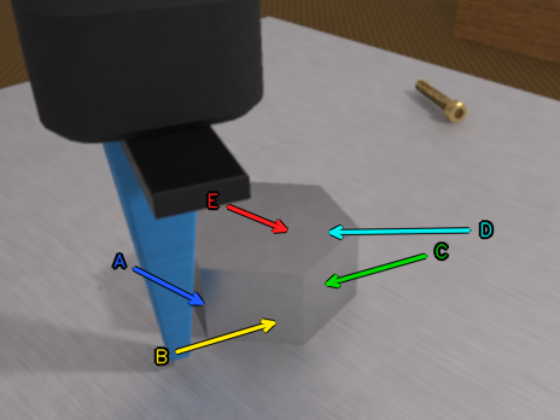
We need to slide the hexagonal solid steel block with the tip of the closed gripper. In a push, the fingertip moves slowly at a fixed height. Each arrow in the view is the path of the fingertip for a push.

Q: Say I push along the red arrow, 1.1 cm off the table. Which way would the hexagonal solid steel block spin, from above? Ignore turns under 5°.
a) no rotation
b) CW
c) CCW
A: b

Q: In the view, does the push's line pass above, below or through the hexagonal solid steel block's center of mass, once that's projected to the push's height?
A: Above it

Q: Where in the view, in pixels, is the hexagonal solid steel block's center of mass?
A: (267, 257)

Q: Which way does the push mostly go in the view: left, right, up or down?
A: right
